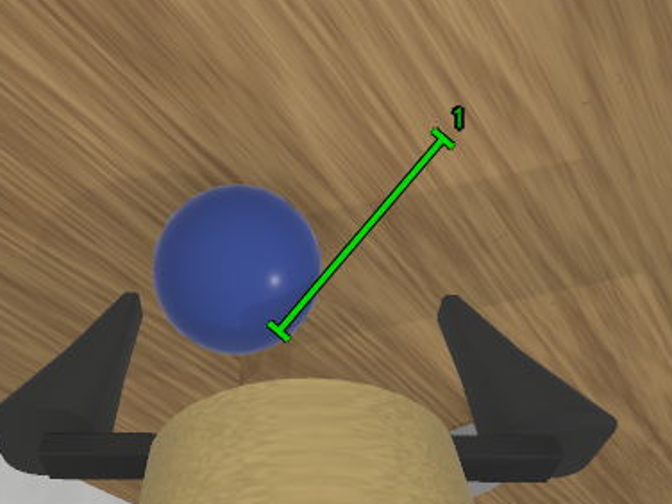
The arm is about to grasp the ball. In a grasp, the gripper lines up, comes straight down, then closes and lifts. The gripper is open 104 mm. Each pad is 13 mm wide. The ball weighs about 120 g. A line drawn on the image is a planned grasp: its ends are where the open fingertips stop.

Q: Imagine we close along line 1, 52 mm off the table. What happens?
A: A finger hits the ball on the way in.
